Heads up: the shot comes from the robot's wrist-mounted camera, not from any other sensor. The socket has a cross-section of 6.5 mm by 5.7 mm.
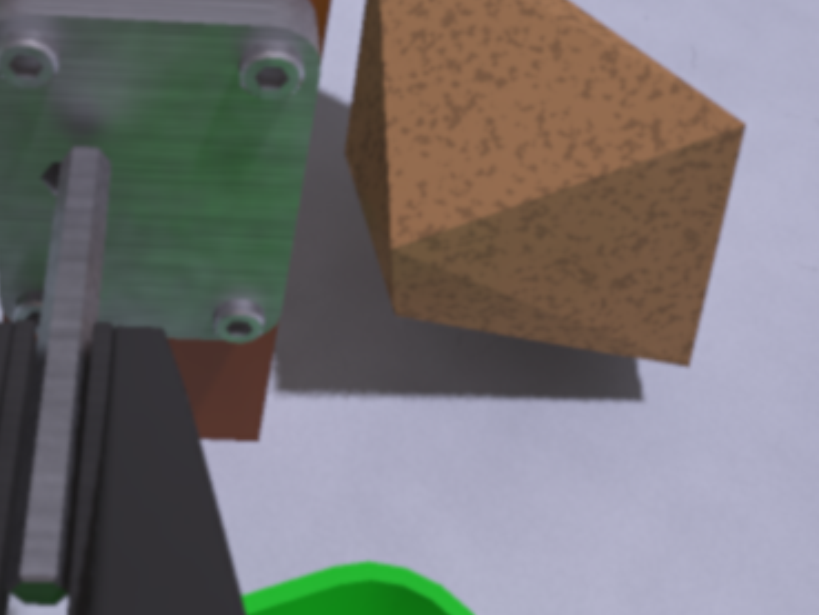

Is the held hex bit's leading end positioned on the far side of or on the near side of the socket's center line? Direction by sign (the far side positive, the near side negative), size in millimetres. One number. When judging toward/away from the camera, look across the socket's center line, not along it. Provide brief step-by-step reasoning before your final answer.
Leading end at [86, 160], socket at [67, 179]
Gap along the axis ≈ 2.4 mm
Pushed straight in, it lands at [88, 145]
Its miss has a component of 36.2 px to the near side
Scale that way ≈ 5.95 px/mm
Offset = 36.2 / 5.95 = 6.1 mm
So: -6.1

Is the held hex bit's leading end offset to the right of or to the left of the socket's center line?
Right

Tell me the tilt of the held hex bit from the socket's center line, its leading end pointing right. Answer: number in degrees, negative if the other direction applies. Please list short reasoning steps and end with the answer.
Leading end at [86, 160]
30 mm back along its center line: [61, 392]
If it were straight, that would be at [60, 392]
The difference has a component of 0.9 px right
At about 10.72 px/mm, that's 0.9 / 10.72 = 0.1 mm
Its back end leans asin(0.1 / 30) = 0° that way
So: 0
